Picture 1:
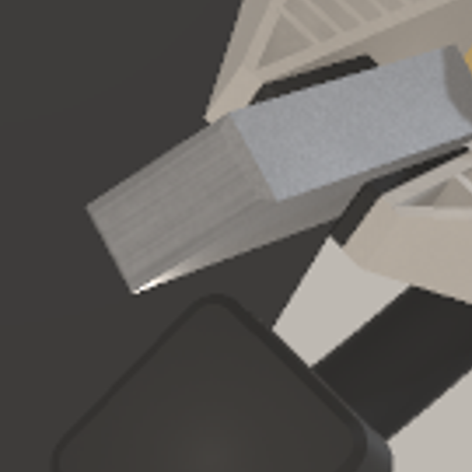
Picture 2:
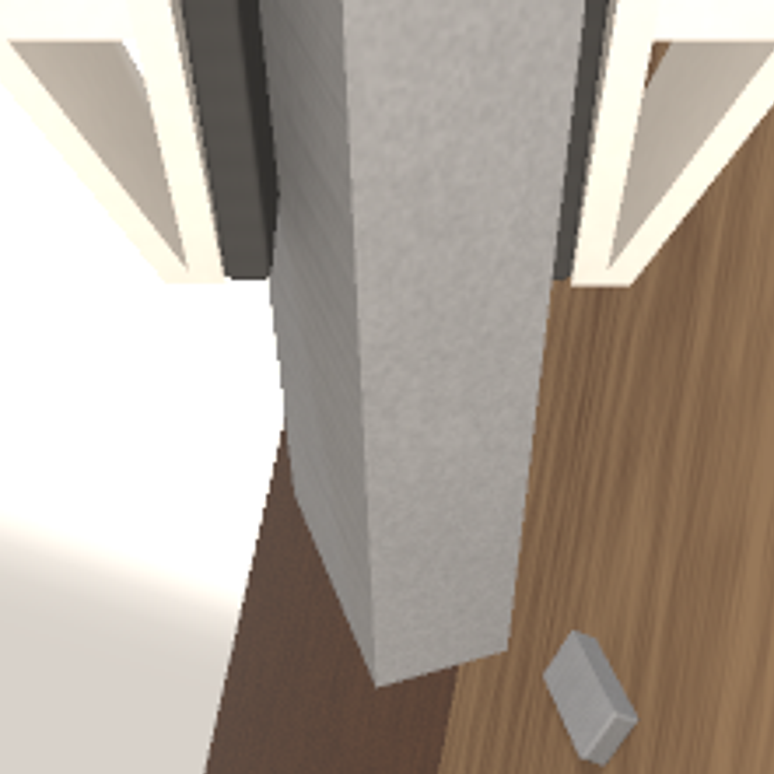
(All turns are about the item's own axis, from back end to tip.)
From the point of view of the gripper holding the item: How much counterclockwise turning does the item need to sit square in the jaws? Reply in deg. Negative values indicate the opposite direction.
-20
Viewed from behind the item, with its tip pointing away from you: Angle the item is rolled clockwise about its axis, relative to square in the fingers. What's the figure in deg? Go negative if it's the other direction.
-20
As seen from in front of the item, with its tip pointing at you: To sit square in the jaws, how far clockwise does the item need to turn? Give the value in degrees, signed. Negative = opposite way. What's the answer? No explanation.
-20
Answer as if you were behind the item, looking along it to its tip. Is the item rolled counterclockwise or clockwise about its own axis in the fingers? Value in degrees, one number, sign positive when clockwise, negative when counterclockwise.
-20
